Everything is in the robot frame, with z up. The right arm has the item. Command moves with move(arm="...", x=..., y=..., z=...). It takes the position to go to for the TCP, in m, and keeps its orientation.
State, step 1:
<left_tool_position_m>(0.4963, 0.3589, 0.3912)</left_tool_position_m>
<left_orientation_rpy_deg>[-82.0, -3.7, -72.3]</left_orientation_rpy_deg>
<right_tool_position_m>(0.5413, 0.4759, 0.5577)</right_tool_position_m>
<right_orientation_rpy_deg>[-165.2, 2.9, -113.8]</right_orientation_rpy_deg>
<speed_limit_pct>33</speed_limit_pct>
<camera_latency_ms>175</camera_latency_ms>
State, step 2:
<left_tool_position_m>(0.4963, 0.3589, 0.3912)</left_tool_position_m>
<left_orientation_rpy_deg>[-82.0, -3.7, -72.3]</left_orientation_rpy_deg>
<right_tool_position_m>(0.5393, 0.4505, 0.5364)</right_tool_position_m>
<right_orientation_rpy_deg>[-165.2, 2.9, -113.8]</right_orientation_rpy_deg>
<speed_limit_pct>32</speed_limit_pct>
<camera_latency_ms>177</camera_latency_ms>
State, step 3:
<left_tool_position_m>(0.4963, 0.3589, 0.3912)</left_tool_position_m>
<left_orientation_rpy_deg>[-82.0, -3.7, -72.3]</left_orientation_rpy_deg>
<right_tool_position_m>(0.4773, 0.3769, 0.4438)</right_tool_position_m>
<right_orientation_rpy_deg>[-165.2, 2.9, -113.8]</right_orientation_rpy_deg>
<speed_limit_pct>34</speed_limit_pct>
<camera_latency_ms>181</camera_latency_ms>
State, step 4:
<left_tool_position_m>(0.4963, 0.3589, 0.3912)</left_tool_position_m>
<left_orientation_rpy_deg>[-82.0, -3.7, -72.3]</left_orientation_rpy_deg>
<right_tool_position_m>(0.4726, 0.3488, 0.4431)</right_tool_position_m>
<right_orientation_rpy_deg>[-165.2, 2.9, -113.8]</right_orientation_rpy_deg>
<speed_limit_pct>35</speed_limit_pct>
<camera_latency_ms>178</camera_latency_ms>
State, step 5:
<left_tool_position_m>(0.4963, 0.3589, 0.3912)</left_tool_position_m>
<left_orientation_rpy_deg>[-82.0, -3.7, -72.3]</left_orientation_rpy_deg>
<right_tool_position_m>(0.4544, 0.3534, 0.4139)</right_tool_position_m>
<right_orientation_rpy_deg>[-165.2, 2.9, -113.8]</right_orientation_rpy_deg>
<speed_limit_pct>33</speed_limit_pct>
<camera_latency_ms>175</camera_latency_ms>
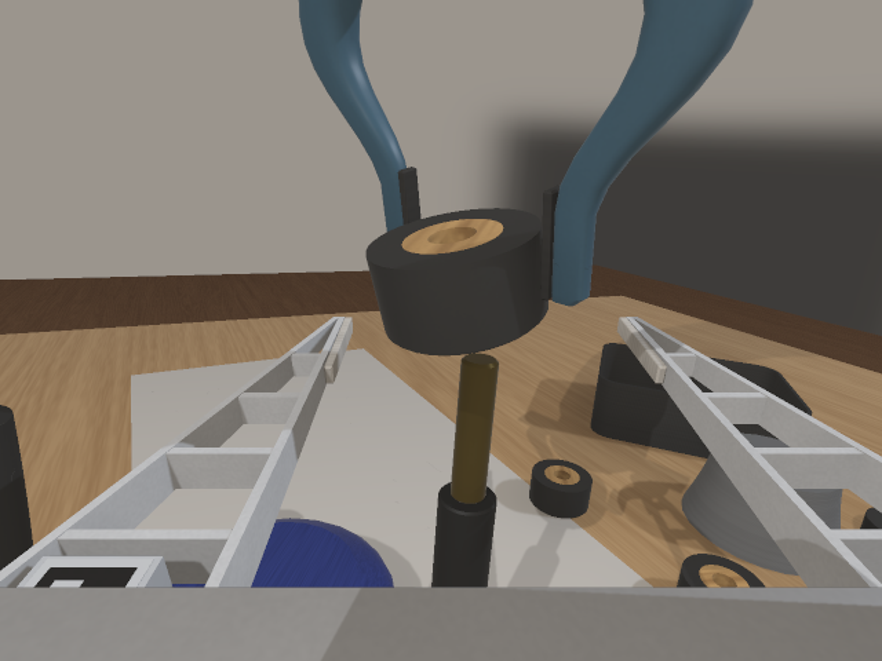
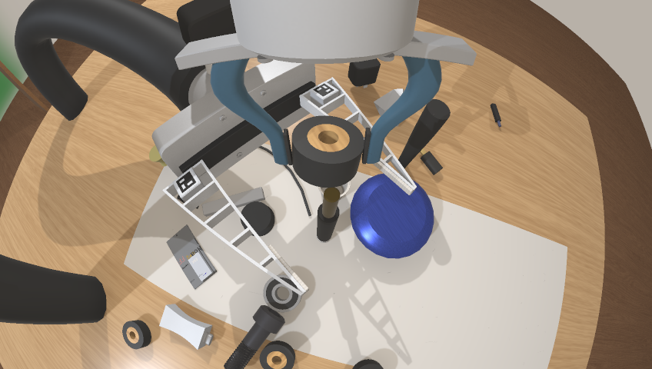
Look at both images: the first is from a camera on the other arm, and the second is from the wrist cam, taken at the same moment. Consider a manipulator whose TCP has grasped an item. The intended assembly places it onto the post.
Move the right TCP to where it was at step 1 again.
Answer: move(arm="right", x=0.5413, y=0.4759, z=0.5577)
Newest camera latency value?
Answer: 175 ms
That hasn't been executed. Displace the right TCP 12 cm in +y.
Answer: move(arm="right", x=0.4544, y=0.4734, z=0.4139)
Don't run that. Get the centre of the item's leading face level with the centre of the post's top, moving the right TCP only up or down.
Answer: move(arm="right", x=0.4544, y=0.3534, z=0.3992)
